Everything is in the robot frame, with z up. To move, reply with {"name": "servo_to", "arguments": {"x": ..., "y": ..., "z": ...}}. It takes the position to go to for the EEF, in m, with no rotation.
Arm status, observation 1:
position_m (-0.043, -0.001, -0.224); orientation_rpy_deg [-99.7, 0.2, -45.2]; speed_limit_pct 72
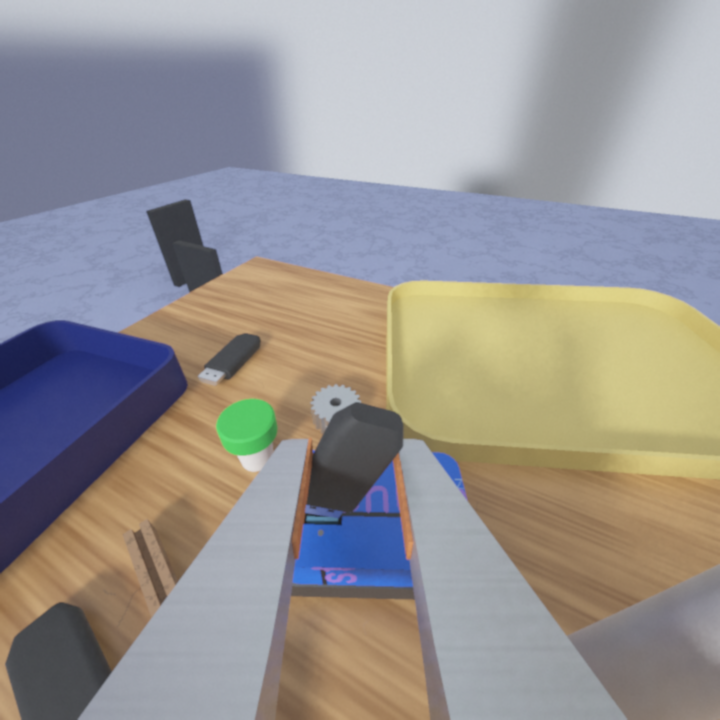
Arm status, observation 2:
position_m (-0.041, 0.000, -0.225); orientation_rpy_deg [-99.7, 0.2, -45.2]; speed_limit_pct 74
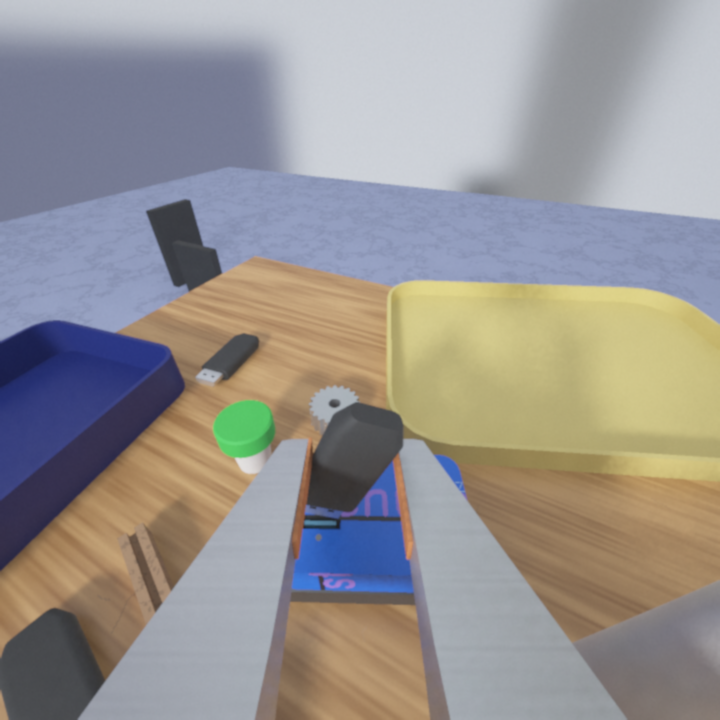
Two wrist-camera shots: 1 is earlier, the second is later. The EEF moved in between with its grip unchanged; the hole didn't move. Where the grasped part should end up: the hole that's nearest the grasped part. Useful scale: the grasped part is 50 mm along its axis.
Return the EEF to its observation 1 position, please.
{"name": "servo_to", "arguments": {"x": -0.043, "y": -0.001, "z": -0.224}}
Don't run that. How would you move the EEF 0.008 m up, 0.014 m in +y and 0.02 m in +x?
{"name": "servo_to", "arguments": {"x": -0.021, "y": 0.014, "z": -0.217}}
